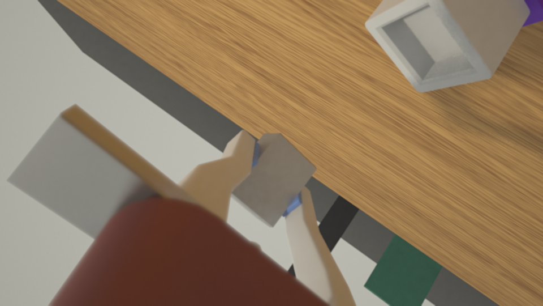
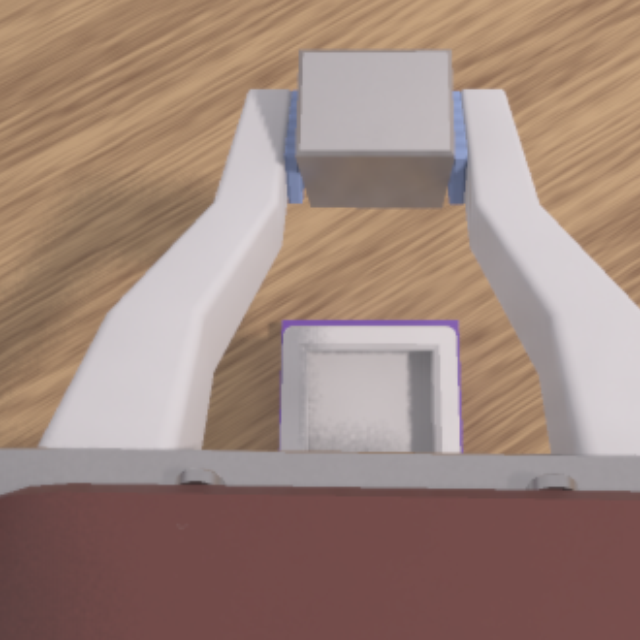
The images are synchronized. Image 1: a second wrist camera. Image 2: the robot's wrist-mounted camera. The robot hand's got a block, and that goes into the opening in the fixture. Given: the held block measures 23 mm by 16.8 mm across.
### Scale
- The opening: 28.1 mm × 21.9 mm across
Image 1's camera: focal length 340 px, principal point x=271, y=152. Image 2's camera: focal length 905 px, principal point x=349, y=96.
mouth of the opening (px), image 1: x=423, y=49
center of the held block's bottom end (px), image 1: x=290, y=149
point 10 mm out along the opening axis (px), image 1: x=410, y=68
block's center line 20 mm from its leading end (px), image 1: x=262, y=185
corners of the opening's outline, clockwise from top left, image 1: x=379, y=29, x=426, y=7, x=472, y=70, x=421, y=82
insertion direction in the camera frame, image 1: [0.59, -0.76, 0.26]
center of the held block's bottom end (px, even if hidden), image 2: x=376, y=163
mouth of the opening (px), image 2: x=369, y=402
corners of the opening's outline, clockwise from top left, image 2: x=305, y=349, x=433, y=350, x=436, y=457, x=304, y=456
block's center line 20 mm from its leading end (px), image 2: x=375, y=126
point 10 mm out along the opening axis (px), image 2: x=369, y=403
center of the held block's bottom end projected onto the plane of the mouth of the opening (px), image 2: x=376, y=213
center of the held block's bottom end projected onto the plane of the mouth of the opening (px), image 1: x=350, y=71
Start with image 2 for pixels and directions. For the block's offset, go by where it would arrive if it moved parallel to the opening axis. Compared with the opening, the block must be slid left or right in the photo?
Left
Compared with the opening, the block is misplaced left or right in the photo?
Right
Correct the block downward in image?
Yes
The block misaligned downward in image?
No
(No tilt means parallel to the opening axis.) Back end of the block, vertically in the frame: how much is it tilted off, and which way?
3°, up
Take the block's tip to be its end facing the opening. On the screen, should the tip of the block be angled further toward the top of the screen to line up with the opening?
Yes
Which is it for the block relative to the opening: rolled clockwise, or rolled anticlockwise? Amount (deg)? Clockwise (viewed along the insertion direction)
0°
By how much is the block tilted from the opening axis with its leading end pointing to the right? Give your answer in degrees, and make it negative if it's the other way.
0
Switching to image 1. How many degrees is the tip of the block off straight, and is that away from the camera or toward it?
3°, toward the camera
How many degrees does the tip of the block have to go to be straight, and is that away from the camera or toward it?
3°, away from the camera
